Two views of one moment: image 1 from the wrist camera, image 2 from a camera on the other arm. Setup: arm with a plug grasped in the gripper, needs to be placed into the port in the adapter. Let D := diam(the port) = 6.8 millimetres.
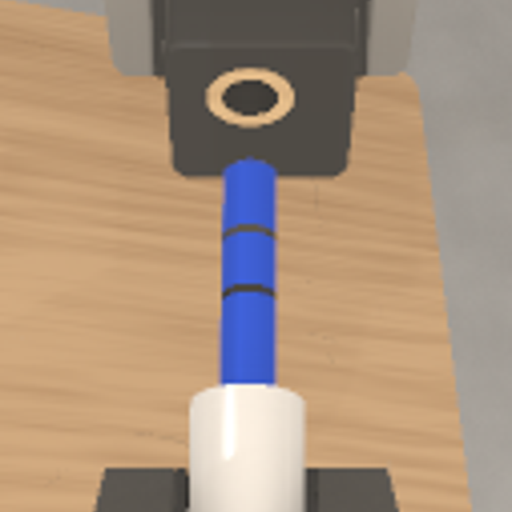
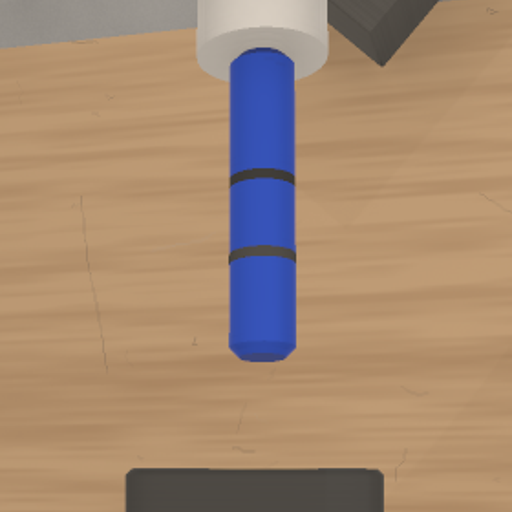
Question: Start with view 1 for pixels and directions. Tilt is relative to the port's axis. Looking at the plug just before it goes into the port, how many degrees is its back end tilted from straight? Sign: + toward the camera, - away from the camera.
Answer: -7°

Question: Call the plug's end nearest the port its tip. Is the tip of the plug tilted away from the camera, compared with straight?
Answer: No
